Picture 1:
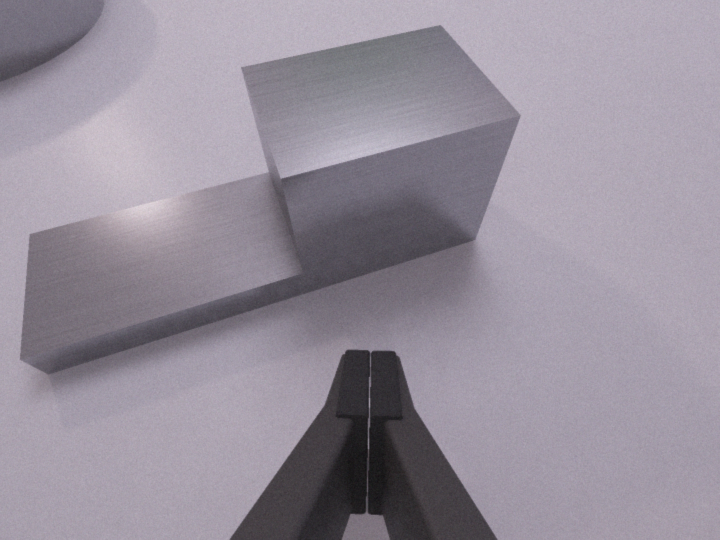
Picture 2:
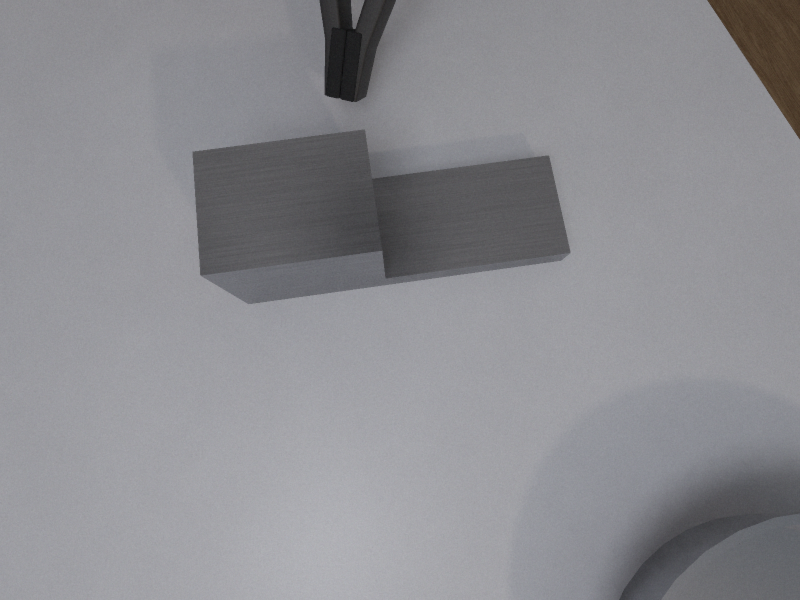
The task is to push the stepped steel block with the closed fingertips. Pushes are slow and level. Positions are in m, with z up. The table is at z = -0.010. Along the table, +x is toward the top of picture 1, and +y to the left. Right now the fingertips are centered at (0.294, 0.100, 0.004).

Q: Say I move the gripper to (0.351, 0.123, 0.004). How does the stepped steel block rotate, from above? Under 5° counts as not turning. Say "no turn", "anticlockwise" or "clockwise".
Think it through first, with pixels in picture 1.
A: The push goes from (369, 392) to (302, 229).
In picture 1, it goes mostly up.
The center of mass is at (323, 187). Projected to the push's height, it's at (325, 204).
The push's line passes left of the center of mass.
Pushing up, left of the center of mass, turns it clockwise.
Answer: clockwise
